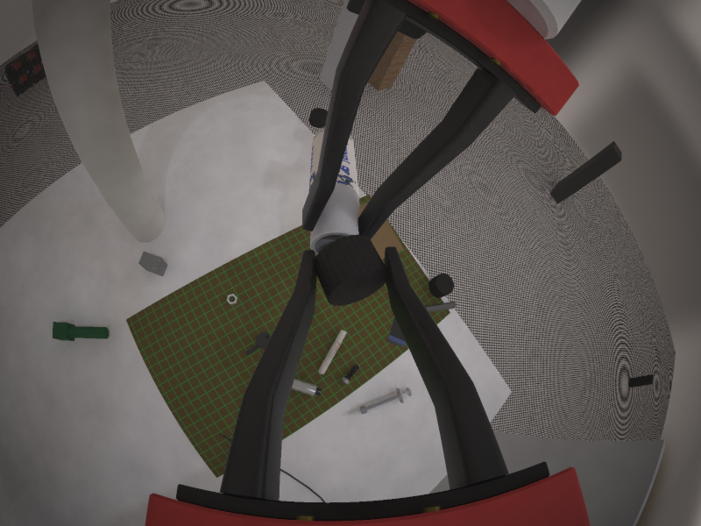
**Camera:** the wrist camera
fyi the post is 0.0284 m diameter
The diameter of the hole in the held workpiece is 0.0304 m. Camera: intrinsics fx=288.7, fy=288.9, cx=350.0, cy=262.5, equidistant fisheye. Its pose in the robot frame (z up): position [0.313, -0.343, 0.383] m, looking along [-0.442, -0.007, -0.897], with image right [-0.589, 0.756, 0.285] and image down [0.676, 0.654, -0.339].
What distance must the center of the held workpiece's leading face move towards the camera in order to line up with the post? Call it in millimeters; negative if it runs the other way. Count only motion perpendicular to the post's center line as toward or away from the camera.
-0.8
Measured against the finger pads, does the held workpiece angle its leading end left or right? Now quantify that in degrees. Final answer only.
left, 21°
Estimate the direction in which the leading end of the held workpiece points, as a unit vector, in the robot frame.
[-0.51, -0.83, -0.25]
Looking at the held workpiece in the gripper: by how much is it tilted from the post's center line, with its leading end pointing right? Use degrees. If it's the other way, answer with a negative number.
-21
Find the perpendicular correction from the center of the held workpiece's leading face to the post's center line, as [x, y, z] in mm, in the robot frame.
[2.7, -2.9, -1.9]
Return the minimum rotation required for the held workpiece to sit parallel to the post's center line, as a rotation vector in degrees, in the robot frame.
[0, 6, -20]
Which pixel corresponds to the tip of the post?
(334, 246)
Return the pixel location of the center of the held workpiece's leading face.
(342, 255)
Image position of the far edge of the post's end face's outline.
(335, 259)
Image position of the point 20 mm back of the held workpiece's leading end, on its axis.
(357, 285)
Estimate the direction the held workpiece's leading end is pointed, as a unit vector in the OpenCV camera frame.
[-0.40, -0.80, 0.45]
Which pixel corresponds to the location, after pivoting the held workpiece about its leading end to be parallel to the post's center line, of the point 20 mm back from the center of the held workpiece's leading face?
(344, 287)
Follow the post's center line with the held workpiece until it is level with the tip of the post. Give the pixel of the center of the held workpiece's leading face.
(342, 245)
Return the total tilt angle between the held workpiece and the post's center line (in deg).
21°
